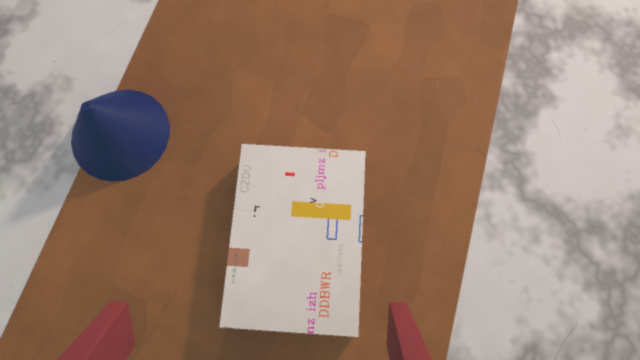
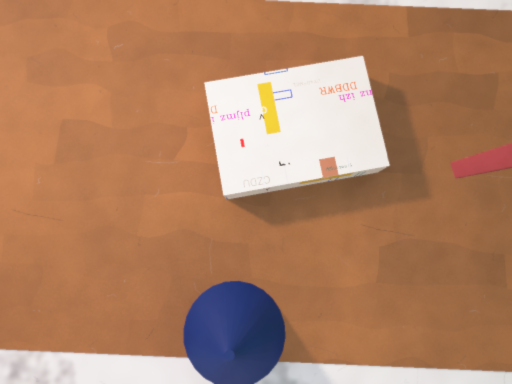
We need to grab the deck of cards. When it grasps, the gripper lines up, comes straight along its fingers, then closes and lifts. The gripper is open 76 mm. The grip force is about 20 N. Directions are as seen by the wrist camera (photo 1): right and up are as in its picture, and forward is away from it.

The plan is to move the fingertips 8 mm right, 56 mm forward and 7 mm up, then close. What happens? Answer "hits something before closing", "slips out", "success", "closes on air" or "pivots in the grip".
closes on air

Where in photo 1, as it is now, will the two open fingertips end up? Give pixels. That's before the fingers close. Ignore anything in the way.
(208, 262) and (385, 262)

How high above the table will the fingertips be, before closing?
27 mm

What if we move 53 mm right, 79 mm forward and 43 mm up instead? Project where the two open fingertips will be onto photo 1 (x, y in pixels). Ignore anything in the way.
(314, 180) and (471, 180)

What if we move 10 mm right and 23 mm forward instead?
(188, 300) and (404, 301)

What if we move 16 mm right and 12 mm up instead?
(186, 283) and (442, 283)
